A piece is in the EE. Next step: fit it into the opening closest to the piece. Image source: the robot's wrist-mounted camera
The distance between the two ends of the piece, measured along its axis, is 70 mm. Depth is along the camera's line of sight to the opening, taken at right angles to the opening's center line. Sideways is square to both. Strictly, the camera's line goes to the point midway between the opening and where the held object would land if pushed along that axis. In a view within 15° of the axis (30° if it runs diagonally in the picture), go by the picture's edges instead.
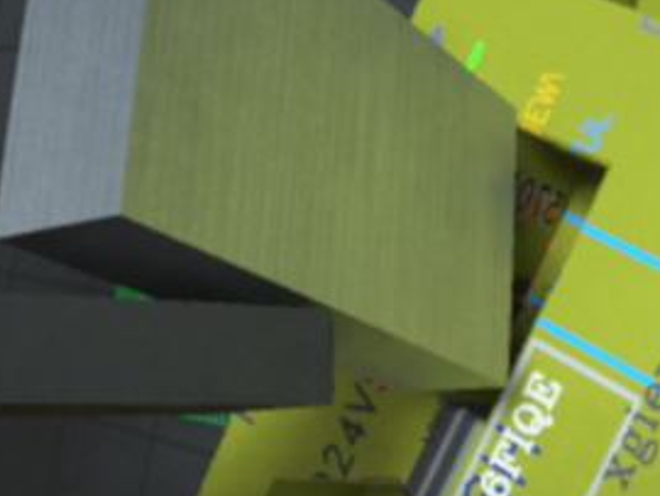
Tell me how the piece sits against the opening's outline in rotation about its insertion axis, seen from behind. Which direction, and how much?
Counterclockwise, 30.0 degrees
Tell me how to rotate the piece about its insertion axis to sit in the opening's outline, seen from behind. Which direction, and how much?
Clockwise, 30.0 degrees
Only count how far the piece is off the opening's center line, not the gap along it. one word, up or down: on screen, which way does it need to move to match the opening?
down
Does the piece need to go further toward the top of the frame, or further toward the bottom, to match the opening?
Further toward the bottom
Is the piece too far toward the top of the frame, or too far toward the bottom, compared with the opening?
Too far toward the top
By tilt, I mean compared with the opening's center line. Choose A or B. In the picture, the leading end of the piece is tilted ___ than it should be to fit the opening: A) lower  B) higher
A
